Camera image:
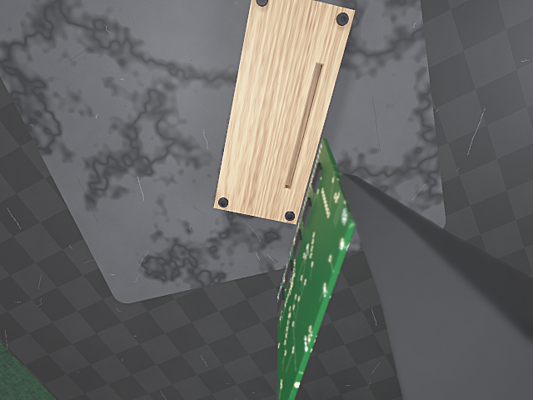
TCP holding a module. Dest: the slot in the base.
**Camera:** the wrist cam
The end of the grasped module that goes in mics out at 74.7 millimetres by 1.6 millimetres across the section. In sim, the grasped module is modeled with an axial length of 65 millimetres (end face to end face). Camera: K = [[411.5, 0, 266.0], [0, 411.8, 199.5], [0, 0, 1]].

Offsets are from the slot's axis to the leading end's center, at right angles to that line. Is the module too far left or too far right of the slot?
left
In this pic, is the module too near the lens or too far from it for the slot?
Too far
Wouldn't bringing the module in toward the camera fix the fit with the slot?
Yes
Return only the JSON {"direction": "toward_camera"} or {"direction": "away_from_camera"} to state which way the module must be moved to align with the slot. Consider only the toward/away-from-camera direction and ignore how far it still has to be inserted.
{"direction": "toward_camera"}
